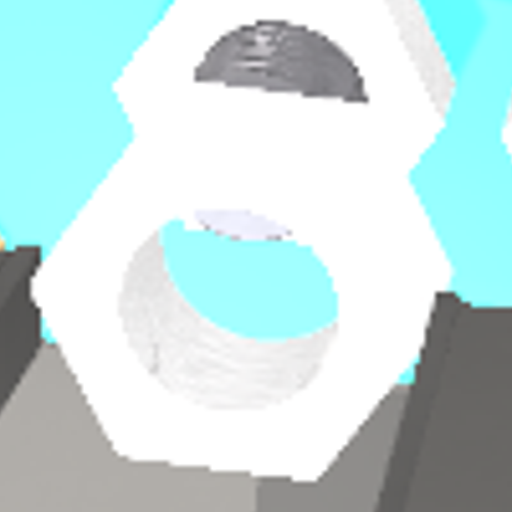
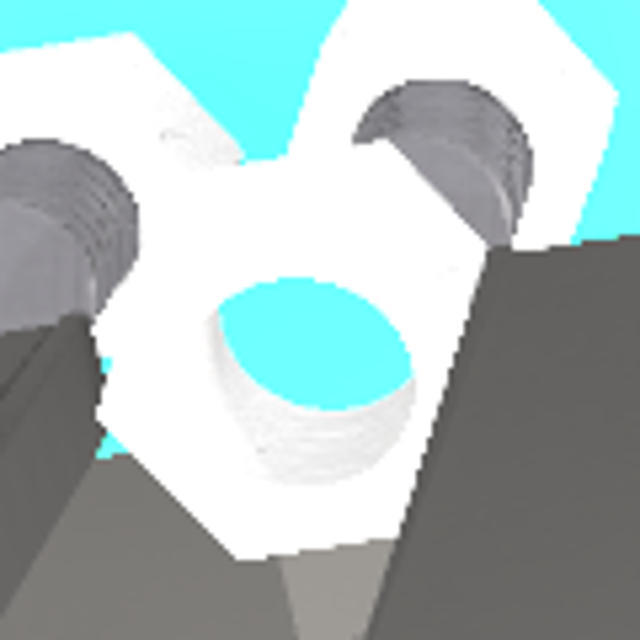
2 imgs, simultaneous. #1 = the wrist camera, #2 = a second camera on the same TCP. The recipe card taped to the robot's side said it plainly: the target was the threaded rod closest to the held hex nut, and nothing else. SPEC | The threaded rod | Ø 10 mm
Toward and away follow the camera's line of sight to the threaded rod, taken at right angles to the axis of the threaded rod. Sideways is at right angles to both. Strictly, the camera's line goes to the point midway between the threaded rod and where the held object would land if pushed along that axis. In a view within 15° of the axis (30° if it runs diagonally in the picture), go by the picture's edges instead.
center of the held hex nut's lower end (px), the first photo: (266, 244)
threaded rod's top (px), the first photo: (249, 160)
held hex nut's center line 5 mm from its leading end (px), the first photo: (244, 282)
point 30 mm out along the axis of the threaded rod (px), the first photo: (123, 398)
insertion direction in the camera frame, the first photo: [-0.02, -0.32, 0.95]
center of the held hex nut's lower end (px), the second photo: (328, 311)
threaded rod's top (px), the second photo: (417, 224)
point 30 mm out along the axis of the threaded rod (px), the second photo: (314, 484)
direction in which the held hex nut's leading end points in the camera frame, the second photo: [-0.05, -0.31, 0.95]
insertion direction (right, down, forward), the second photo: [-0.02, -0.32, 0.95]
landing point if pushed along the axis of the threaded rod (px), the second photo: (364, 229)
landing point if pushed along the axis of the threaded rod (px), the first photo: (301, 169)

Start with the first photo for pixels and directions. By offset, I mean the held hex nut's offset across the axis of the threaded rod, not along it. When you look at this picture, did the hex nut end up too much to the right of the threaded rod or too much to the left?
right

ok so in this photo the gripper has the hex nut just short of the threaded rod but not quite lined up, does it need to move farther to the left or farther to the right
farther to the left
